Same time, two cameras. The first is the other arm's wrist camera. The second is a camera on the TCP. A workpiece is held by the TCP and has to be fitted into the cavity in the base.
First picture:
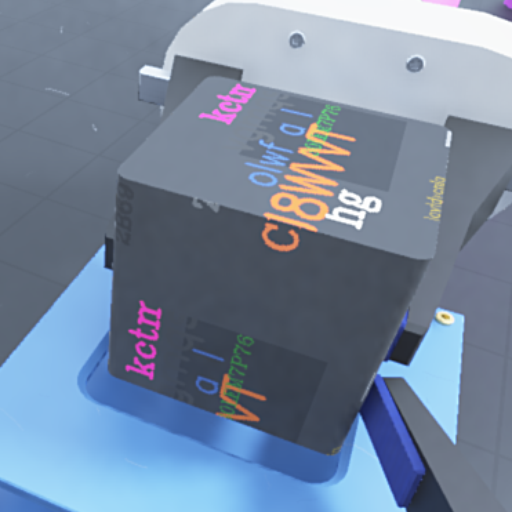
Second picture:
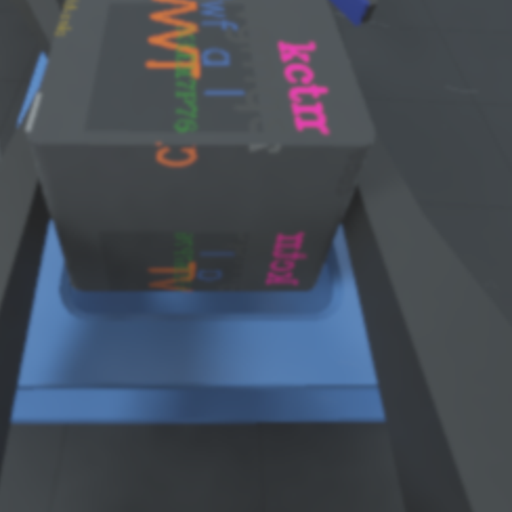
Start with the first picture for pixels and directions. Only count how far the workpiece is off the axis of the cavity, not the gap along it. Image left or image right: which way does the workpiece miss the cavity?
Image right
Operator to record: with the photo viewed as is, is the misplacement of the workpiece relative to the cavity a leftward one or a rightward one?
Rightward
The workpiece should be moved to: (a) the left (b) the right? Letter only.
a
